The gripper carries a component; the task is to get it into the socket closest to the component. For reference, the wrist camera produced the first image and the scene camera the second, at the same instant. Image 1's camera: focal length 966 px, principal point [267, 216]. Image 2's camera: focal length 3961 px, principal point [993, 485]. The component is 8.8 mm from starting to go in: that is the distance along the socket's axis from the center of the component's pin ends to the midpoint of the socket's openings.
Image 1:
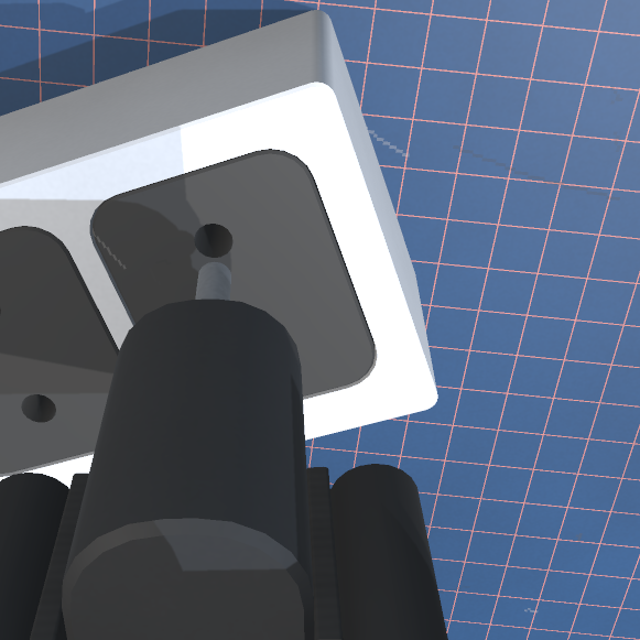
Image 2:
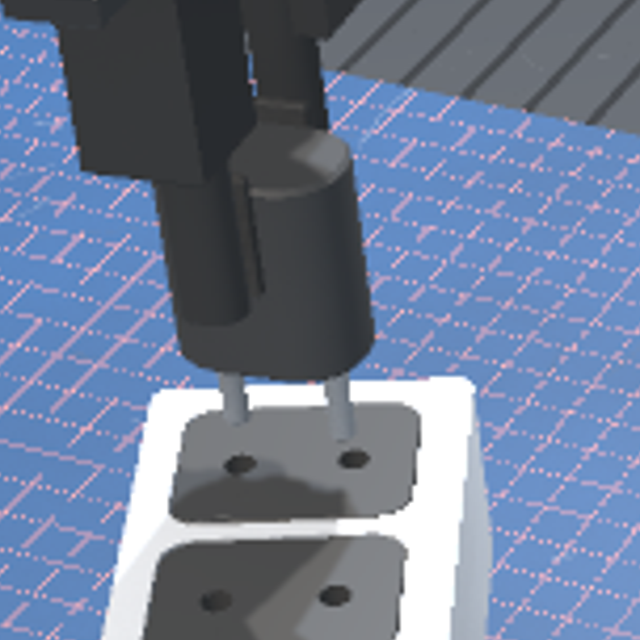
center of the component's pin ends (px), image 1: [218, 335]
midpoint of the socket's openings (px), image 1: [237, 296]
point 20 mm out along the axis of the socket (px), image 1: [225, 379]
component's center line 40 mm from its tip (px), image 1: [200, 556]
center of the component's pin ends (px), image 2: [290, 427]
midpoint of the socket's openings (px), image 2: [297, 462]
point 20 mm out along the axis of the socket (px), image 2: [281, 366]
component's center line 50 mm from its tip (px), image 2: [252, 168]
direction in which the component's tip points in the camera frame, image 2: [0.02, 0.82, 0.57]
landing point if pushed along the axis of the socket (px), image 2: [297, 469]
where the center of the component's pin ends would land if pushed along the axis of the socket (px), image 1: [224, 301]
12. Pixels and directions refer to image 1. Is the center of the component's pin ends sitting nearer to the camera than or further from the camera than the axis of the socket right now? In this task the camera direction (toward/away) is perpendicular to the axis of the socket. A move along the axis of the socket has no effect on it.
further
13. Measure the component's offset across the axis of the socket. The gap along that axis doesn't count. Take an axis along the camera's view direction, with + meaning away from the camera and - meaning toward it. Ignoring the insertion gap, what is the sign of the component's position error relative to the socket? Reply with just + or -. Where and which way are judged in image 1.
+
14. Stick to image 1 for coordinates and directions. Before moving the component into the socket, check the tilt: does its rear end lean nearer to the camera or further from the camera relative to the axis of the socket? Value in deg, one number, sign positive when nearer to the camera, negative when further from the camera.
+1
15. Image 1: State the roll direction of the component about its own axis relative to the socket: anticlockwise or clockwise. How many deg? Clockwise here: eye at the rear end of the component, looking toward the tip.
clockwise, 18°
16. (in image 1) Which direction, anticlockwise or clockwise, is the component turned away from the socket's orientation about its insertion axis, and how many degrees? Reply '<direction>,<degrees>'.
clockwise,18
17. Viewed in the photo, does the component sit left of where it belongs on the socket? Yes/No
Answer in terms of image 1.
Yes
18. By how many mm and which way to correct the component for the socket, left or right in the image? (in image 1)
1.7 mm right
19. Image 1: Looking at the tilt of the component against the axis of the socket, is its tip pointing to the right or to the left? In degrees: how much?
left, 2°
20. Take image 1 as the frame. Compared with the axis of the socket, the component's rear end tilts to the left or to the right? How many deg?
right, 2°
